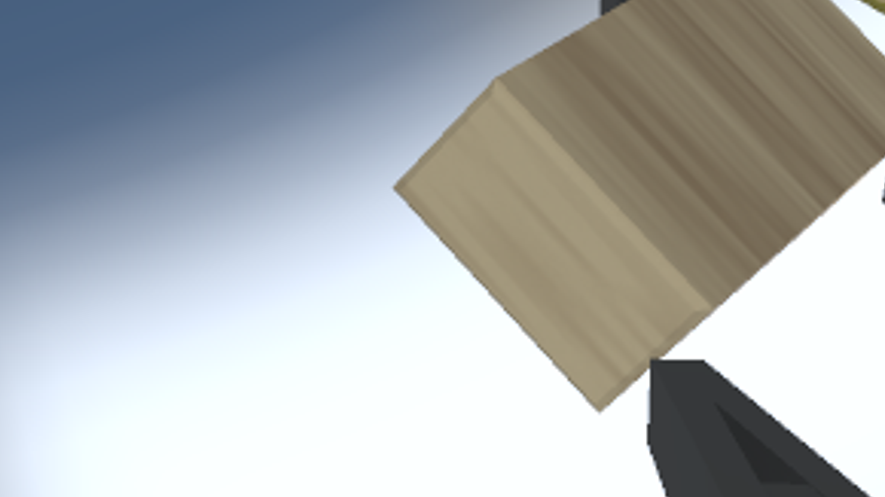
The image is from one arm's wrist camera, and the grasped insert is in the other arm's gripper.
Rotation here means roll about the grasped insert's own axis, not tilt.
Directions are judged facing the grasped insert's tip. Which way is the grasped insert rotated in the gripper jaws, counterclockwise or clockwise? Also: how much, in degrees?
Clockwise, 11°
